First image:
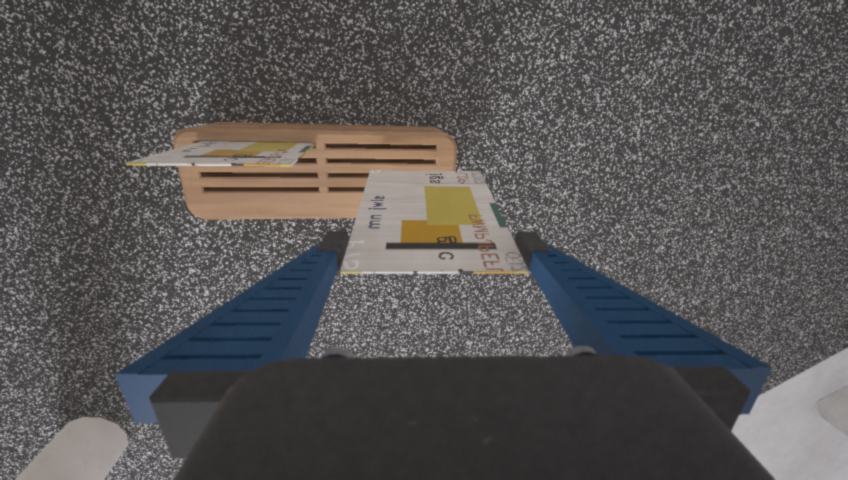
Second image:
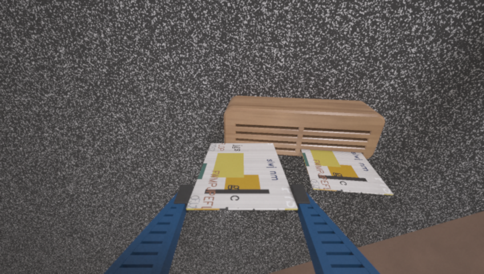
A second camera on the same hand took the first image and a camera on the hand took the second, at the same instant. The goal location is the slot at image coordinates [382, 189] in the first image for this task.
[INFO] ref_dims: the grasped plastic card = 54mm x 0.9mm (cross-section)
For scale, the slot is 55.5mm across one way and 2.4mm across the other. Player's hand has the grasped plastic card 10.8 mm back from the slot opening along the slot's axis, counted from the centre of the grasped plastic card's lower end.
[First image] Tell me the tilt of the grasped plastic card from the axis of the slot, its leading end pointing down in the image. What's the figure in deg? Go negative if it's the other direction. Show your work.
Leading end at (425, 171)
50 mm back along its center line: (429, 216)
If it were straight, that would be at (442, 198)
The difference has a component of 17.9 px down in the image
At about 2.6 px/mm, that's 17.9 / 2.6 = 6.9 mm
Its tail end leans asin(6.9 / 50) = 8° that way, so its leading end points up in the image
Final answer: -8
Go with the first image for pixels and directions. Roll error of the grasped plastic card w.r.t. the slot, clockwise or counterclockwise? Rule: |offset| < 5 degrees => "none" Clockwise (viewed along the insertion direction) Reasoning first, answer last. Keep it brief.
Across its leading end, its midline runs from (373, 170) to (477, 171)
Matched to the slot, that would run from (373, 169) to (477, 172)
So it's rolled about 1° counterclockwise
Final answer: none
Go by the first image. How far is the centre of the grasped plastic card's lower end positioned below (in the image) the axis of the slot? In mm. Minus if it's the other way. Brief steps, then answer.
Leading end at (425, 171), slot at (382, 189)
Gap along the axis ≈ 10.8 mm
Pushed straight in, it lands at (422, 167)
Its miss has a component of 21.3 px up in the image
Scale that way ≈ 1.9 px/mm
Offset = 21.3 / 1.9 = 11.2 mm
Final answer: -11.2
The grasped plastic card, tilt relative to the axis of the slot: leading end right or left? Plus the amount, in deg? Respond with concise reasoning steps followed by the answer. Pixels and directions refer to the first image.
Leading end at (425, 171)
50 mm back along its center line: (429, 216)
If it were straight, that would be at (442, 198)
The difference has a component of 12.5 px left
At about 2.69 px/mm, that's 12.5 / 2.69 = 4.6 mm
Its tail end leans asin(4.6 / 50) = 5° that way, so its leading end points right
Final answer: right, 5 degrees
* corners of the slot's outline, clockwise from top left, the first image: (328, 187), (435, 187), (434, 191), (328, 191)
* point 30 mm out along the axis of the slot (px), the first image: (384, 206)
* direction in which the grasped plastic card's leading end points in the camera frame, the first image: [-0.03, -0.50, 0.86]
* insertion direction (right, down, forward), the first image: [-0.12, -0.38, 0.92]
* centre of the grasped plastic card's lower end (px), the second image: (241, 143)
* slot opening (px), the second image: (266, 127)
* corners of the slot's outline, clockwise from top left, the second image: (235, 124), (298, 127), (298, 130), (235, 126)
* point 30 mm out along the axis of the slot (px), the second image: (267, 144)
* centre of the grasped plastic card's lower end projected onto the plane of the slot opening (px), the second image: (243, 137)
